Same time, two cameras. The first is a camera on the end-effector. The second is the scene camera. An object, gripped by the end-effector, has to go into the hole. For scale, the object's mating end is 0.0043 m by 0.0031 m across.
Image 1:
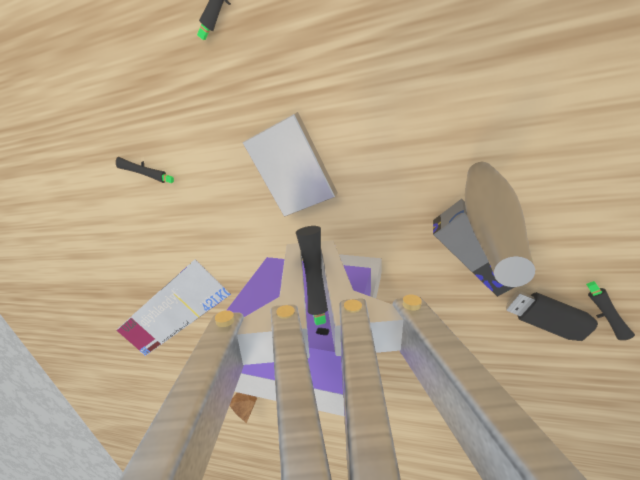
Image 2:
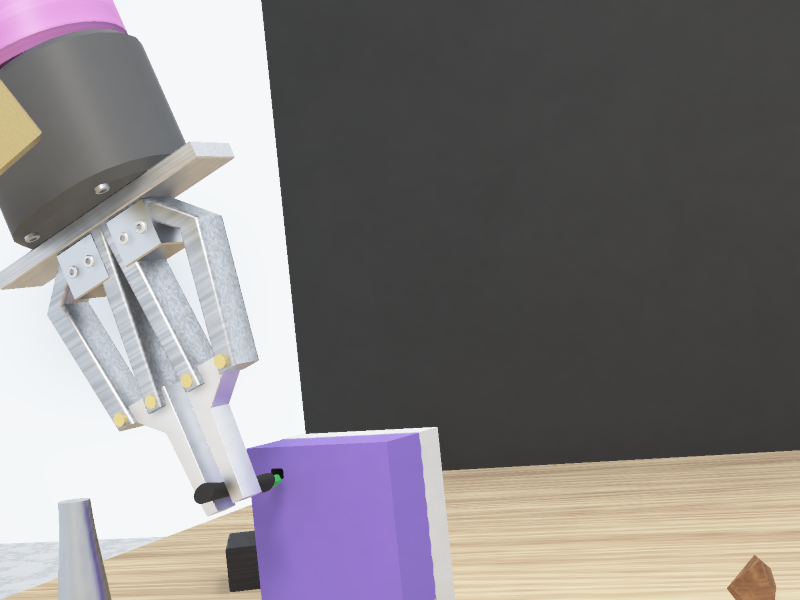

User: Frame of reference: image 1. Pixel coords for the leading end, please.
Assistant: (320, 321)
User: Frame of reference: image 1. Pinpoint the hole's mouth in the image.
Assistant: (322, 331)
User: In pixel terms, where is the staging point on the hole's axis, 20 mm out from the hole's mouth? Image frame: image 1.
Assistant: (319, 290)
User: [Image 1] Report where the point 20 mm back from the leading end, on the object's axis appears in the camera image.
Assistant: (315, 282)
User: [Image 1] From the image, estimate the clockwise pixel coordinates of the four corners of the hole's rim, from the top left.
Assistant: (318, 327), (329, 329), (327, 335), (315, 333)
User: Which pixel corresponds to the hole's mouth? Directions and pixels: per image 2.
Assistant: (277, 474)
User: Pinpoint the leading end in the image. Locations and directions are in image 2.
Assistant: (276, 480)
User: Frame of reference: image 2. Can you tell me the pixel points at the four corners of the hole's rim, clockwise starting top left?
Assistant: (270, 468), (282, 468), (283, 479), (271, 479)
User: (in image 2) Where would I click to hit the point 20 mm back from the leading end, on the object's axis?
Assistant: (243, 486)
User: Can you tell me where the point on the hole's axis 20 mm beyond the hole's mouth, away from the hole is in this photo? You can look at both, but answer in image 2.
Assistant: (243, 483)
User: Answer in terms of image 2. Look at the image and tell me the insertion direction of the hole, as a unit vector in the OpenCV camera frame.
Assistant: [0.48, -0.05, 0.88]
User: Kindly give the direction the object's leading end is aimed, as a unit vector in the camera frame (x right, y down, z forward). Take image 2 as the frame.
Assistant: [0.47, 0.02, 0.88]
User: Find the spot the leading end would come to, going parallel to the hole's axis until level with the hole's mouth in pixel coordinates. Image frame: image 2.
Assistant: (281, 479)
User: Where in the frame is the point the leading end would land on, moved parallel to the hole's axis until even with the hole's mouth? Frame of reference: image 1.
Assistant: (320, 327)
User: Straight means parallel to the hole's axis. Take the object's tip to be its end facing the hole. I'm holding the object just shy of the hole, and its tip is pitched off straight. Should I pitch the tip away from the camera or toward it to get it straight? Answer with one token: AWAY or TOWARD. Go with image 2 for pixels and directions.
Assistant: TOWARD
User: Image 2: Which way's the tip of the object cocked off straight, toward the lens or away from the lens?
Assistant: Away
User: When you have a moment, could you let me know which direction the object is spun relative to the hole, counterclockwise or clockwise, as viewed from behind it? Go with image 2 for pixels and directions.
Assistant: Counterclockwise
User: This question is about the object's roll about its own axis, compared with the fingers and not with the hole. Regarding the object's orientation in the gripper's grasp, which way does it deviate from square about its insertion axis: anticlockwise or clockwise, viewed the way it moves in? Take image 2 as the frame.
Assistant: Anticlockwise
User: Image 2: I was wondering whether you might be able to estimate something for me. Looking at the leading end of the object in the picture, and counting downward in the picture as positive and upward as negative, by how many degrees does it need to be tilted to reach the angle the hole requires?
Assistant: -3°
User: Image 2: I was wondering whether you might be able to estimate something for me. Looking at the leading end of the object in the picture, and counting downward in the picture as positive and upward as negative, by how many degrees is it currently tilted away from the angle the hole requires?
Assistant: +3°
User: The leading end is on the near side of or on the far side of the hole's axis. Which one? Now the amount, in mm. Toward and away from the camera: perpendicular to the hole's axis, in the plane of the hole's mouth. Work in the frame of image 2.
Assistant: 1.0 mm to the near side
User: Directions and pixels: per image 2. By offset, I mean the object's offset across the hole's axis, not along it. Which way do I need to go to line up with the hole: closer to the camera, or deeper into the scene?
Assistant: Deeper into the scene.
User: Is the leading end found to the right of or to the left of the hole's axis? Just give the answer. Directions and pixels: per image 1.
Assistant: left
